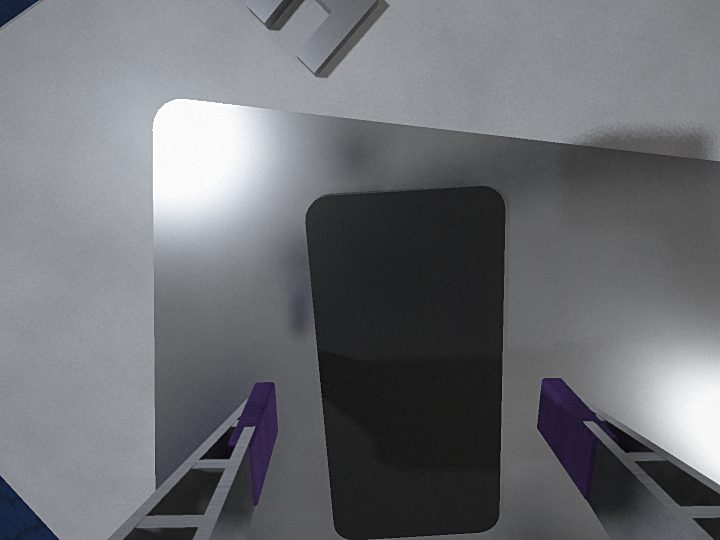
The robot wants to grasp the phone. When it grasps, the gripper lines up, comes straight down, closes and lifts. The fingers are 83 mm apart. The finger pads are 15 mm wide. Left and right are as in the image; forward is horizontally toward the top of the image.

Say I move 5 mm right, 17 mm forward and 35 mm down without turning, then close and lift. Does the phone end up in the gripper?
Yes

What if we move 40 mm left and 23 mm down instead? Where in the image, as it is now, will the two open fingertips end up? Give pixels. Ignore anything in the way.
(179, 373) and (405, 369)
